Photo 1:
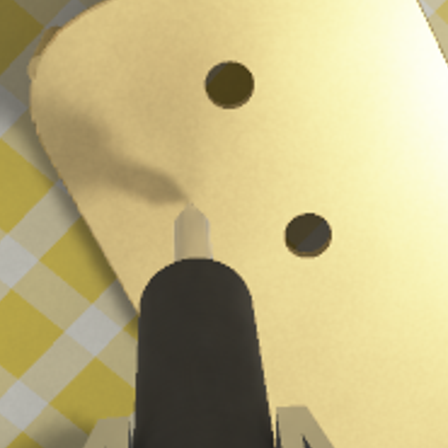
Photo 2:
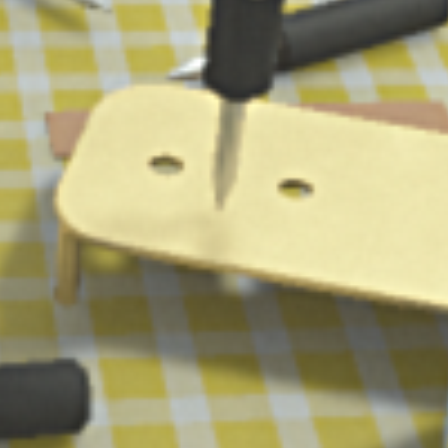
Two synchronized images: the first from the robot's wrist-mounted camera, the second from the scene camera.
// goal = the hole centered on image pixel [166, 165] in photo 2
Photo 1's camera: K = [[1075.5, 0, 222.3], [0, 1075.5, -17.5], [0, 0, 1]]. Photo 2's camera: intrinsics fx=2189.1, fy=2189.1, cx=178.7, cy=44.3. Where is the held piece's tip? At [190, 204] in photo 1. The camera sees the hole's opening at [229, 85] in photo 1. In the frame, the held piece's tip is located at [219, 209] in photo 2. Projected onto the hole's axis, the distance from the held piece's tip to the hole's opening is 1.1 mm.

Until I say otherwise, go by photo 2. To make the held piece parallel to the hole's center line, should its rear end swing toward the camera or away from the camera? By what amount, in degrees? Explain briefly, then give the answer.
Tip at [219, 209]
30 mm back along its center line: [236, 85]
If it were straight, that would be at [232, 83]
The difference has a component of 0.8 px toward the camera
At about 2.74 px/mm, that's 0.8 / 2.74 = 0.3 mm
Its rear end leans asin(0.3 / 30) = 1° that way, so its tip points away from the camera
Answer: 1° away
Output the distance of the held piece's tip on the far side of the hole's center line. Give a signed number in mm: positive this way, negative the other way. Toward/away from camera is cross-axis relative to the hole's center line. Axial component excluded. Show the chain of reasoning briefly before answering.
Photo 2: tip at [219, 209], hole at [166, 165]
Photo 1: tip at [190, 204], hole at [229, 85]
Let g be the gap along the axis, d the offset away from photo 2's camera, and s the offset to the right in photo 2
s ≈ 11.6 mm
In photo 2 it looks -7.9 mm out along the axis: 0.83 g + 0.56 d - 0.01 s = -7.9
In photo 1 it looks -9.2 mm across the axis (right is positive): 0.91 d + 0.42 s = -9.2
Solving: g = 1.1 mm, d = -15.5 mm
Answer: -15.5
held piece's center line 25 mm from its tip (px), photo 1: [194, 285]
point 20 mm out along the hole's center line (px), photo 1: [237, 129]
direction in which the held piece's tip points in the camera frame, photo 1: [-0.05, -0.22, 0.97]
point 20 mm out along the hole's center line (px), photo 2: [173, 84]
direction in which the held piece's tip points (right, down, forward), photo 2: [-0.10, 0.84, 0.53]
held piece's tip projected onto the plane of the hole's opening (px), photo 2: [218, 214]
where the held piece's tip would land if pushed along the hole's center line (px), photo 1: [190, 201]
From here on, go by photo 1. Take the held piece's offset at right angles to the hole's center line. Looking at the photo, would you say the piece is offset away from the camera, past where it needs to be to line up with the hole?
Yes
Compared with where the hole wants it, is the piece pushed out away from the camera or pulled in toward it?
Pushed out
